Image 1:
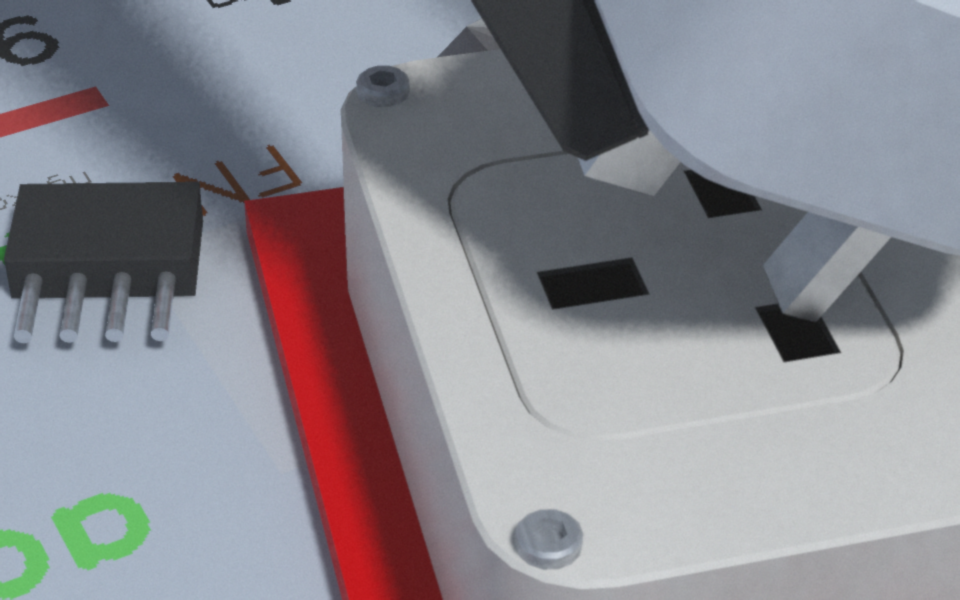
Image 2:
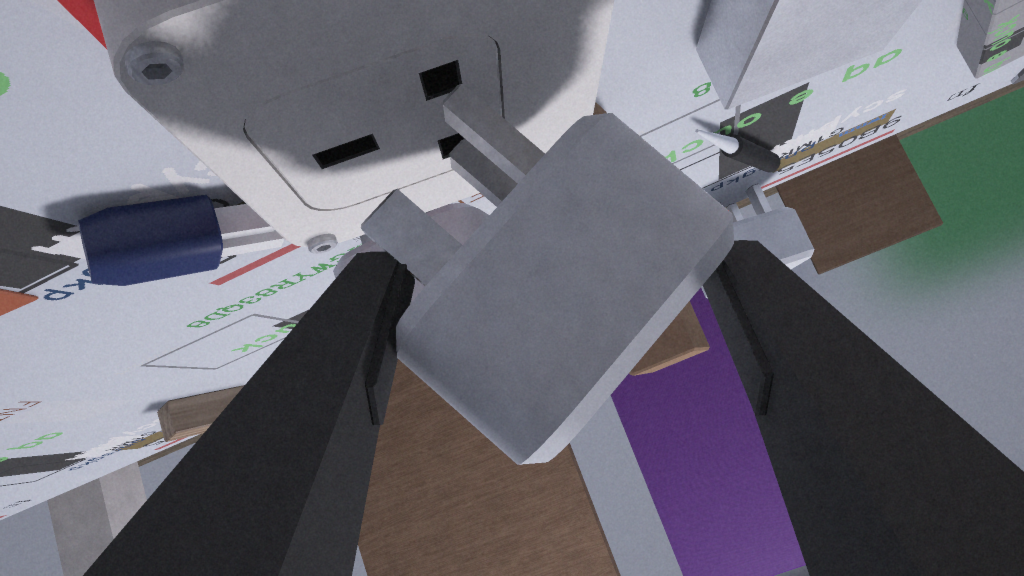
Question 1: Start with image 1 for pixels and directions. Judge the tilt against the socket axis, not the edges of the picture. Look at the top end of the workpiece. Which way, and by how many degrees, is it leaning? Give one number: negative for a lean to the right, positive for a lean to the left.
-29°
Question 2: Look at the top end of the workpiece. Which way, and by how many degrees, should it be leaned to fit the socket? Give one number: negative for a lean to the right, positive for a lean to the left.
+29°
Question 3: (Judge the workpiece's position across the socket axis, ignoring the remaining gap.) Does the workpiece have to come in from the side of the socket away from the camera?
Yes
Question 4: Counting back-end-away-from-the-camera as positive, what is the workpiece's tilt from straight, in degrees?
5 degrees
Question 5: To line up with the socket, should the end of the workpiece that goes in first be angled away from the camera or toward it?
away
